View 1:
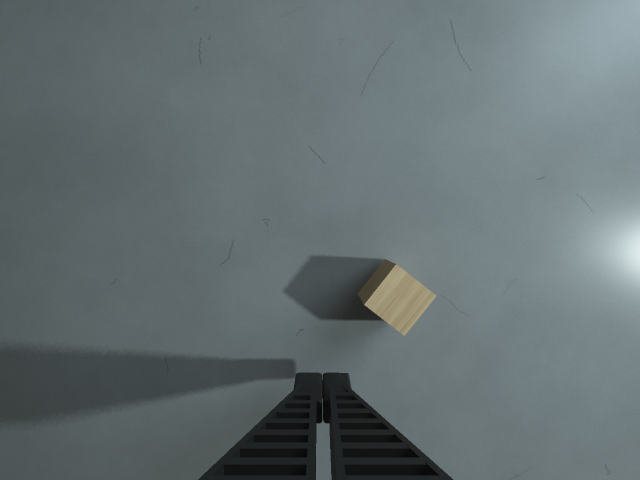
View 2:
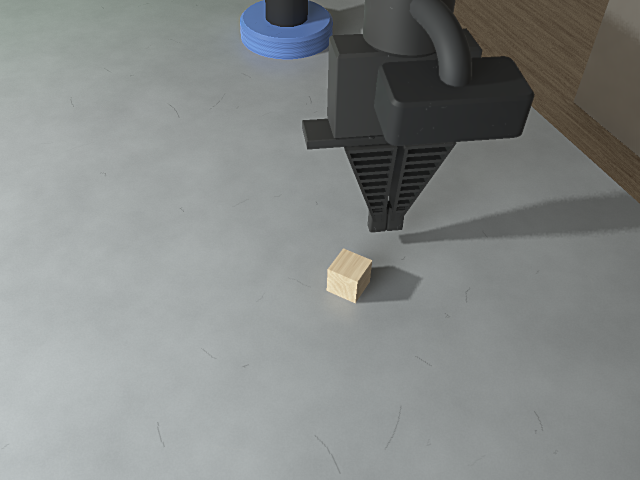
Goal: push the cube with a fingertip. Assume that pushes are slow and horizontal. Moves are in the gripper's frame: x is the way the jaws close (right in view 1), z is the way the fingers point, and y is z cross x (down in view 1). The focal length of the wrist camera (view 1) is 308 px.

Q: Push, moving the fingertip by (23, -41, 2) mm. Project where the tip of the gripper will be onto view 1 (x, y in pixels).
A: (378, 285)

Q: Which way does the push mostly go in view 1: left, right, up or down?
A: up

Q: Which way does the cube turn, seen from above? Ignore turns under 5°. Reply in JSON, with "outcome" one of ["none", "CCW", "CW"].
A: {"outcome": "CW"}

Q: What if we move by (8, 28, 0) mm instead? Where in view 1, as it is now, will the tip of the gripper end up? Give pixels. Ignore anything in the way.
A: (341, 443)

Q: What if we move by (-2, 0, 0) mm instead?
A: (317, 382)

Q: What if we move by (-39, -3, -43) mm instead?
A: (187, 455)
